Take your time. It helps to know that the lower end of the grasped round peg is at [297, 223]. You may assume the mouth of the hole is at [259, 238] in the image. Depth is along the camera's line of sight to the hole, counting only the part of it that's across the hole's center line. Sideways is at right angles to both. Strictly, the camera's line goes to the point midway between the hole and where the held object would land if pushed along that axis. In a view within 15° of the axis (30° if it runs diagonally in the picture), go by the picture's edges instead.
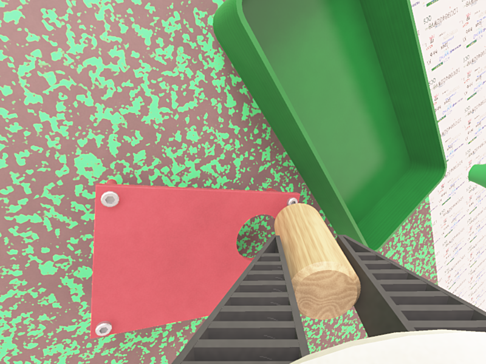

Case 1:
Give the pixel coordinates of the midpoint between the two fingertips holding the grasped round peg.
[307, 249]

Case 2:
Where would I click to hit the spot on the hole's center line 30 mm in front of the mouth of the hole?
[289, 265]

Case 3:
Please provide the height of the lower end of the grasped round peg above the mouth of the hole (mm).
11 mm

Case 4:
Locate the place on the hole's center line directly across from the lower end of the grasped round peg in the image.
[269, 246]

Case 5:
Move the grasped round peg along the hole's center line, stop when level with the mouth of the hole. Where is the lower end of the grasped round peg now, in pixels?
[285, 216]

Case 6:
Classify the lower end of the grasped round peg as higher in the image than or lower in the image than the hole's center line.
higher

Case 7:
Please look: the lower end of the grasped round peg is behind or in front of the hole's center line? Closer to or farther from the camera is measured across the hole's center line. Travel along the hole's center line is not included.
behind

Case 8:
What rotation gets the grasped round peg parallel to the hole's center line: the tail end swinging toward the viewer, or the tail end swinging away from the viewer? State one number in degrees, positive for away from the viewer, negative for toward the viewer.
+18

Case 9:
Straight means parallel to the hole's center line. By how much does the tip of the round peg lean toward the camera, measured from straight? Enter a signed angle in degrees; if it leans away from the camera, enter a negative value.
-18°
